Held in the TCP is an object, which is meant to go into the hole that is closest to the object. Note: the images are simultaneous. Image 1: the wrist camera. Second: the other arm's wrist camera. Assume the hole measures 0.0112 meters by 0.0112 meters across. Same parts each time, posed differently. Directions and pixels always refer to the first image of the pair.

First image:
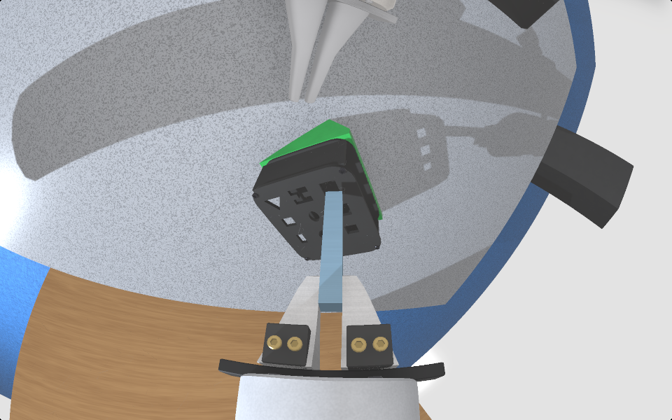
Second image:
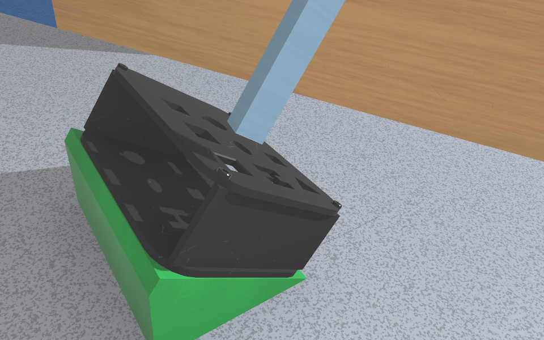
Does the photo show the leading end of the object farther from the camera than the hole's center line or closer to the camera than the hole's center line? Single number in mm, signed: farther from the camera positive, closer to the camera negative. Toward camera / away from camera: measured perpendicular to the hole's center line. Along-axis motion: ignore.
-4

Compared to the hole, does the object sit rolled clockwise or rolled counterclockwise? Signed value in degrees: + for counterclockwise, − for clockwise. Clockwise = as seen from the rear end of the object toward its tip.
-18

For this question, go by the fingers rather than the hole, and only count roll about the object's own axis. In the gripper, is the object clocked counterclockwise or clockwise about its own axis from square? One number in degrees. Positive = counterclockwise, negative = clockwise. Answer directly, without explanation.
0

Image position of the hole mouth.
[330, 188]

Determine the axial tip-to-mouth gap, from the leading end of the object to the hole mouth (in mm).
13 mm

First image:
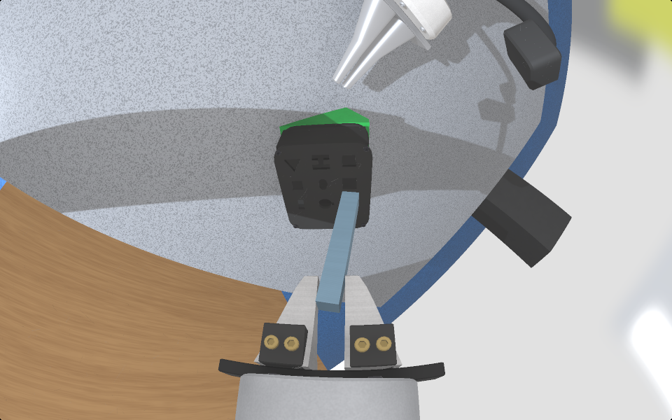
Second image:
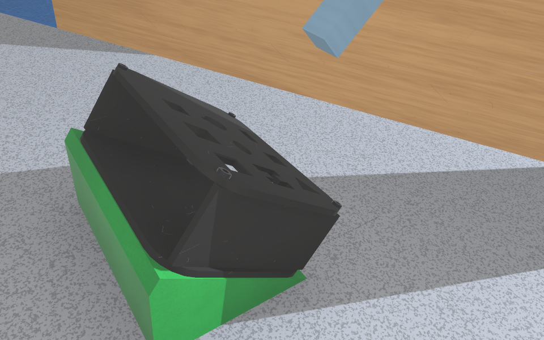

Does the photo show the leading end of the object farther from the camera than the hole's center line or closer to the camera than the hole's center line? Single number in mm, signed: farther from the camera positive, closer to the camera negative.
-5

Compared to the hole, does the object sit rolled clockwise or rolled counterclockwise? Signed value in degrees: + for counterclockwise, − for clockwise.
0

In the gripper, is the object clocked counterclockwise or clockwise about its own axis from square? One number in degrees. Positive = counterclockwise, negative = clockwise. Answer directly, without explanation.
0

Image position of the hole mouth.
[349, 161]

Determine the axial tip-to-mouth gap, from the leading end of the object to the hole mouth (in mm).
50 mm

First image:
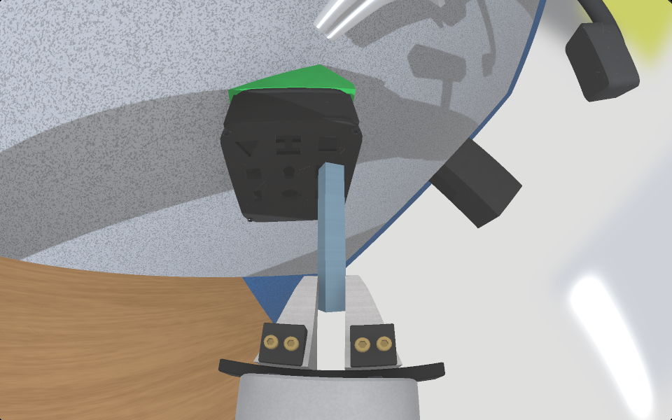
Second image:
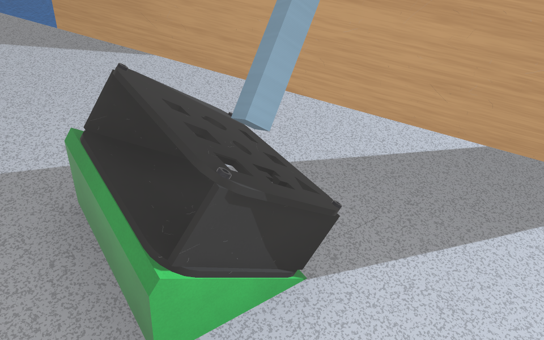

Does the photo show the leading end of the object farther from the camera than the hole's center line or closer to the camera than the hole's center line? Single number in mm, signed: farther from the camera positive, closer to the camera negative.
3

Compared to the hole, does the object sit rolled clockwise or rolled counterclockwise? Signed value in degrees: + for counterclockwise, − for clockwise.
-16

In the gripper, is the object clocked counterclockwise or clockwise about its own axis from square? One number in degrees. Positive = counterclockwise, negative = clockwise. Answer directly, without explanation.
-27

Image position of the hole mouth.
[329, 144]

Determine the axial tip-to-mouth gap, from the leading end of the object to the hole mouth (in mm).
15 mm

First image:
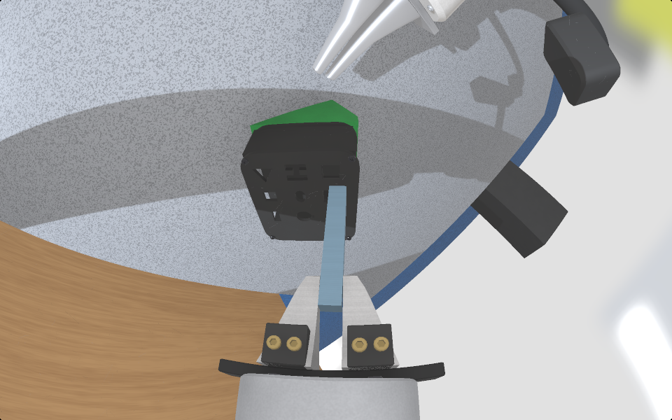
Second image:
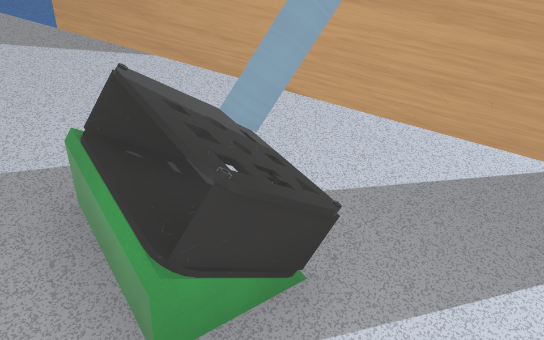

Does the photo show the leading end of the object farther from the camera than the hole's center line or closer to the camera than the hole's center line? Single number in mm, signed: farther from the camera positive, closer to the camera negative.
4

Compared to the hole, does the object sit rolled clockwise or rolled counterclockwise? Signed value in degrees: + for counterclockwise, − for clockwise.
2

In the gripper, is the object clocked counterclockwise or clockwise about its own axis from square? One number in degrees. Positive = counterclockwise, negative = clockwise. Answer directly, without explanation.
-1

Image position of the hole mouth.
[330, 172]

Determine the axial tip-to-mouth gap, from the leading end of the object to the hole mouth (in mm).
14 mm

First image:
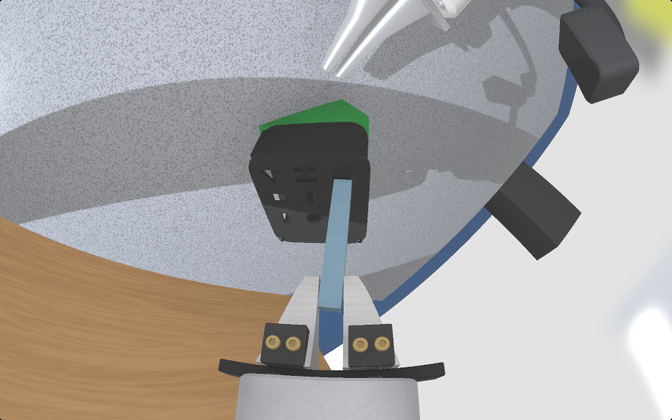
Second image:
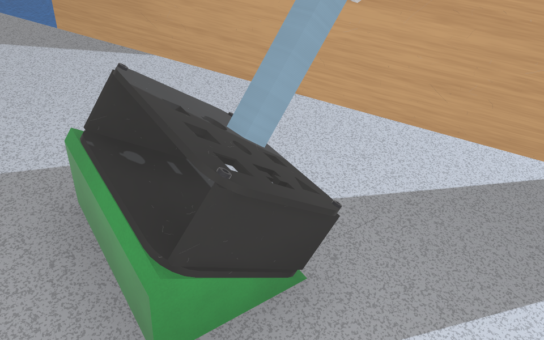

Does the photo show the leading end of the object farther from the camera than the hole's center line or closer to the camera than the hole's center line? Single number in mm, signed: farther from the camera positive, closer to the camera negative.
0

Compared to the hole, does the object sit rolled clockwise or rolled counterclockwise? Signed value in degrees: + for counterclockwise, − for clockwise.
-2

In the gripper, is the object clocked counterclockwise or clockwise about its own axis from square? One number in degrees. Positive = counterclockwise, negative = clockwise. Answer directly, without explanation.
-1

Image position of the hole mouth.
[340, 173]

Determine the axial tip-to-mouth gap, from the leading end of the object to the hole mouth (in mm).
11 mm

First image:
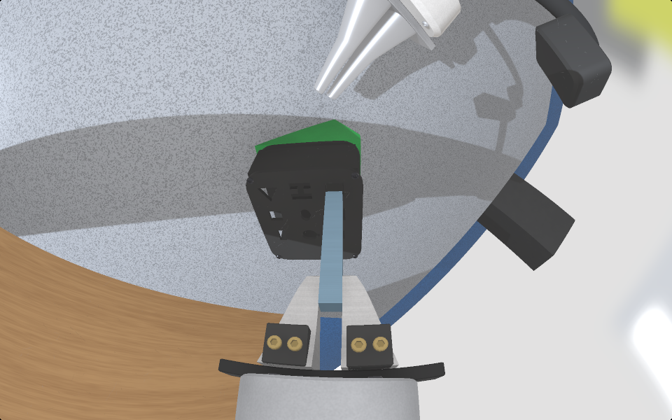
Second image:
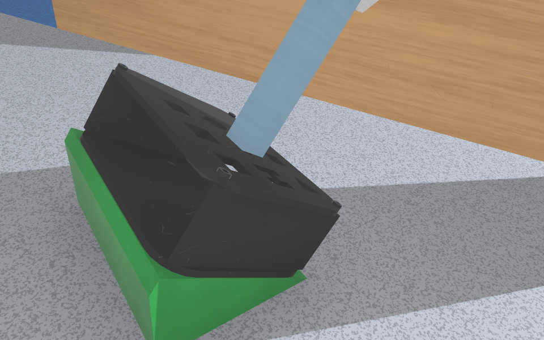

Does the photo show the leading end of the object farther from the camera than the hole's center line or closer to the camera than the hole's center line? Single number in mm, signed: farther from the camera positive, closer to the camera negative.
0

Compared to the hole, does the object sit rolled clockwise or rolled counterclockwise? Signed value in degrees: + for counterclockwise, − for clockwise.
0

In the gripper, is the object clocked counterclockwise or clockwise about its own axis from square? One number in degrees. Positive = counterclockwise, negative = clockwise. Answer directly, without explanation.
0

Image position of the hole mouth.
[334, 190]

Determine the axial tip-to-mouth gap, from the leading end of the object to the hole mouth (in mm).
8 mm
